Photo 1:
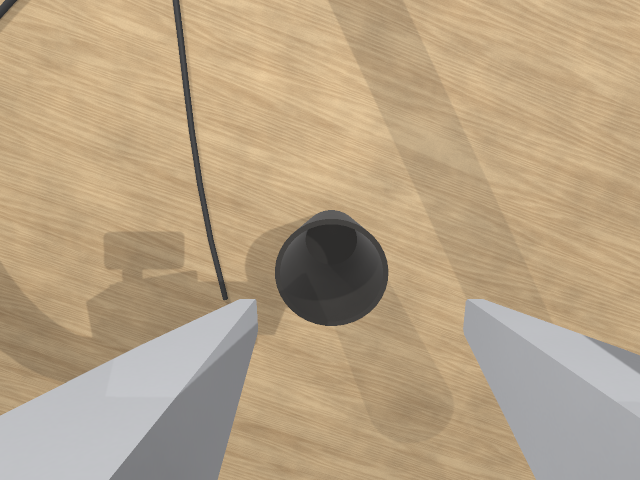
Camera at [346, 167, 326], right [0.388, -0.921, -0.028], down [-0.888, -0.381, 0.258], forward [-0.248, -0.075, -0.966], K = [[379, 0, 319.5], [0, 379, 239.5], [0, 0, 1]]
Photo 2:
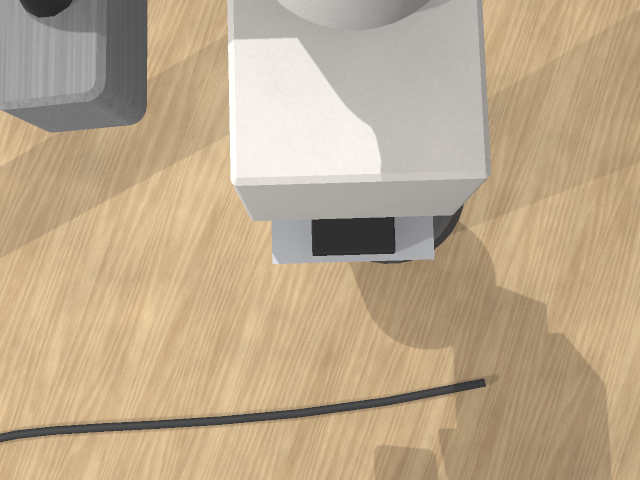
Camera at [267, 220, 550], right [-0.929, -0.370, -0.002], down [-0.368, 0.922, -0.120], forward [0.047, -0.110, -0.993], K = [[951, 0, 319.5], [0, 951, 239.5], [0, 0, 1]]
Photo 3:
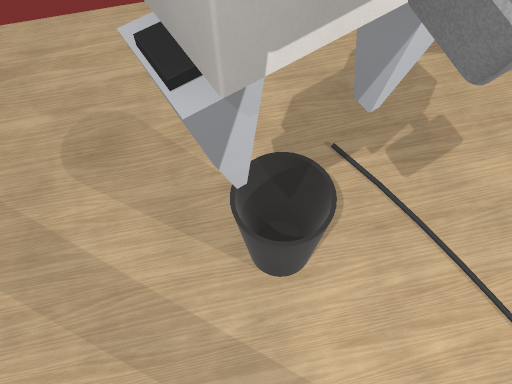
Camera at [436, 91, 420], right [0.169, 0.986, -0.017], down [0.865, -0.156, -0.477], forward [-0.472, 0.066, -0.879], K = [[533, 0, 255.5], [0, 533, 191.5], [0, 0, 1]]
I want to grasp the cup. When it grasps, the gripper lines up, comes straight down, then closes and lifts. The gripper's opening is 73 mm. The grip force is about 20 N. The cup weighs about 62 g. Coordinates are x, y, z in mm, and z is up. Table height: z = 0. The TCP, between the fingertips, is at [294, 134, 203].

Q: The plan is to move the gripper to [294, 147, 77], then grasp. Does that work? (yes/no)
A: no

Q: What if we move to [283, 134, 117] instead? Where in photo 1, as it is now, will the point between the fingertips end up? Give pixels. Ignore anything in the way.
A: [340, 265]

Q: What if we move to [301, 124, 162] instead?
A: [380, 271]

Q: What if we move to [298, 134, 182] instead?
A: [359, 284]

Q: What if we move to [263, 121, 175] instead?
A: [353, 356]

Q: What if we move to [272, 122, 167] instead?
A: [357, 330]

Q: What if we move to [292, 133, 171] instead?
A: [353, 287]

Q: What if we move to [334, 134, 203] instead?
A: [409, 214]

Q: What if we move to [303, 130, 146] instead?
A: [365, 250]
